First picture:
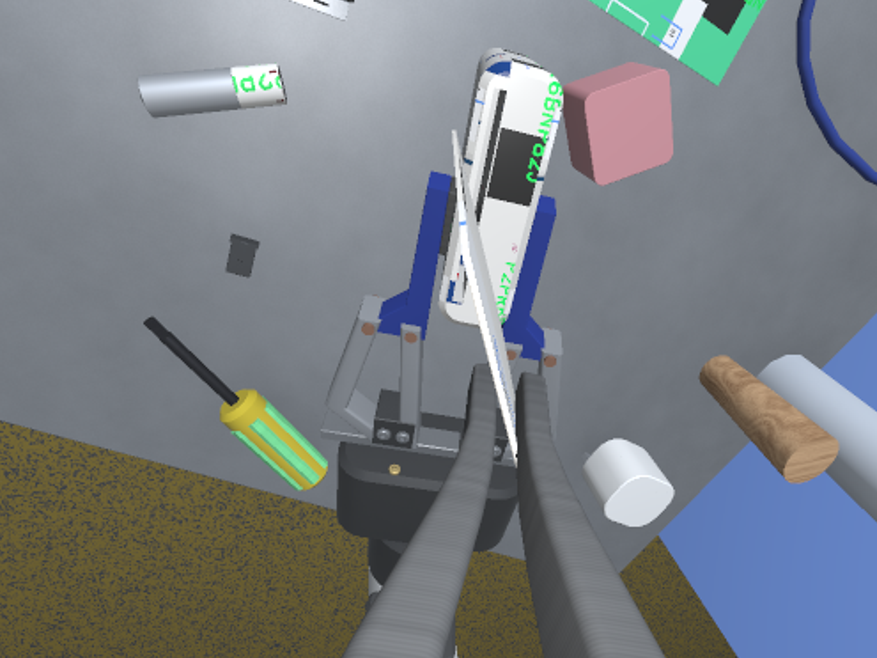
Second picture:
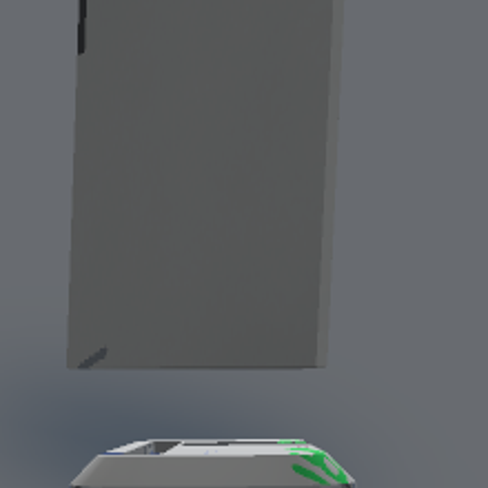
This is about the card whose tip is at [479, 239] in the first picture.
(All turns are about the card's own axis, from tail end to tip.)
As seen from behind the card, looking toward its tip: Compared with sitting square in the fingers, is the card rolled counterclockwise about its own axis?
yes
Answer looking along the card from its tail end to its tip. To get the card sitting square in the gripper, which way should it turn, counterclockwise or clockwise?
clockwise
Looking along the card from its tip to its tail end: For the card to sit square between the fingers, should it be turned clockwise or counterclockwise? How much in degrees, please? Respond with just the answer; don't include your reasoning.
counterclockwise, 25 degrees
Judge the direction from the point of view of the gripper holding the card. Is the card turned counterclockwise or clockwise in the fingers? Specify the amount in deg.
counterclockwise, 25 degrees
